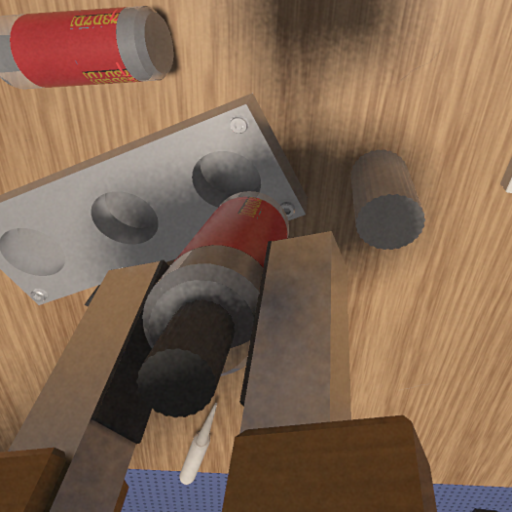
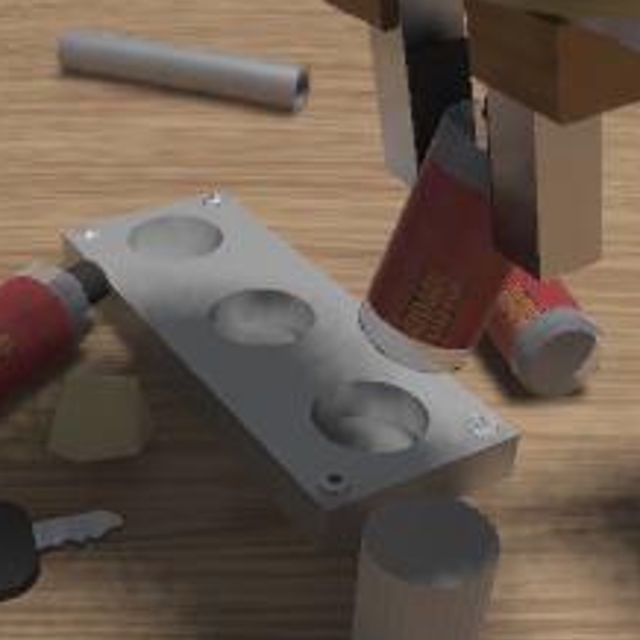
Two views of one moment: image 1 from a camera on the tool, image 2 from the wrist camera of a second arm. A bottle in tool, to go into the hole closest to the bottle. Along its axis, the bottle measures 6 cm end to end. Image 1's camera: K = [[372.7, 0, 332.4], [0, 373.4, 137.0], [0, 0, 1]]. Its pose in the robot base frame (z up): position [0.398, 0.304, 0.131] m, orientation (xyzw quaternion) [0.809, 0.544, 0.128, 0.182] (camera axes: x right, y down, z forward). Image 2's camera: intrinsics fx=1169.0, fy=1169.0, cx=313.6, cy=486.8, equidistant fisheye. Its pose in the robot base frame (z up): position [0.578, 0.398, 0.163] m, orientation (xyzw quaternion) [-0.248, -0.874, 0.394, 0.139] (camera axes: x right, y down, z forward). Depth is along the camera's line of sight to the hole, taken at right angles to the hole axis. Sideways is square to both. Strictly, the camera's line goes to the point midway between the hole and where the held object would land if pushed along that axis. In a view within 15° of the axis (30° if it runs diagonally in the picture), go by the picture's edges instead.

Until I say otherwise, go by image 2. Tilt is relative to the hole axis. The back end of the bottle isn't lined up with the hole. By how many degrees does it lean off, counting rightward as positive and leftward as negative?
+16°
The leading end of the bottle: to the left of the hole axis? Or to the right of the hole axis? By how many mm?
Right, 6.4 mm
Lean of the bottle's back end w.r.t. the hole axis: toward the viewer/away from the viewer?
Away
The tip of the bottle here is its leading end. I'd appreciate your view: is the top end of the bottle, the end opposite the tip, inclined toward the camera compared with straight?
No
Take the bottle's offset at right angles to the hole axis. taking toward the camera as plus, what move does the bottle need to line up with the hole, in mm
-13.7 mm
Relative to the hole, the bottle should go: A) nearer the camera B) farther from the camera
B
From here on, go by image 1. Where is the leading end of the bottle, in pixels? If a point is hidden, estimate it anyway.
(252, 225)
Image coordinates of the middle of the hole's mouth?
(226, 181)
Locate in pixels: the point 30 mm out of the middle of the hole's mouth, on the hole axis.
(202, 235)
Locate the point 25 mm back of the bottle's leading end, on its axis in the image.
(232, 266)
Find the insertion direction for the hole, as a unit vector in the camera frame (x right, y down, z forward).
[-0.01, -0.43, 0.90]
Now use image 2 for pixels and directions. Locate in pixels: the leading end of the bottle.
(409, 343)
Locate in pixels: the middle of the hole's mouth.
(370, 415)
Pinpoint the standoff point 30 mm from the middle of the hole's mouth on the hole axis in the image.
(381, 296)
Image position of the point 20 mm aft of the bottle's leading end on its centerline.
(450, 256)
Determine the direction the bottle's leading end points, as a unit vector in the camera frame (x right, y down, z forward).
[-0.33, 0.74, 0.59]
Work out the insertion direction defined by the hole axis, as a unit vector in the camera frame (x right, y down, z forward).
[-0.05, 0.76, 0.65]
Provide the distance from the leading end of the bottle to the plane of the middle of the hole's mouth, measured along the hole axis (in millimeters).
28.3 mm
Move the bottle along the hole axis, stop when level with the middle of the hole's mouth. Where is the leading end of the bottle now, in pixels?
(396, 458)
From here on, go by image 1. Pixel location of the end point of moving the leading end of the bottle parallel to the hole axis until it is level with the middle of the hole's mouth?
(266, 176)
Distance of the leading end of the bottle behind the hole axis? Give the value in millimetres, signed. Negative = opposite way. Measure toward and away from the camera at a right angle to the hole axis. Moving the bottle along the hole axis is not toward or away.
-7.7
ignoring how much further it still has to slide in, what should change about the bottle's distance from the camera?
make it farther
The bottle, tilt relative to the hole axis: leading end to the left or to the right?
Right
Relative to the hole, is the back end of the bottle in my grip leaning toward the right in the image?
No
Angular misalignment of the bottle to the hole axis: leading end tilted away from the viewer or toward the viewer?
Away
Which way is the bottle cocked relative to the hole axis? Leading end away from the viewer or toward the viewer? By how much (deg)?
Away, 16°
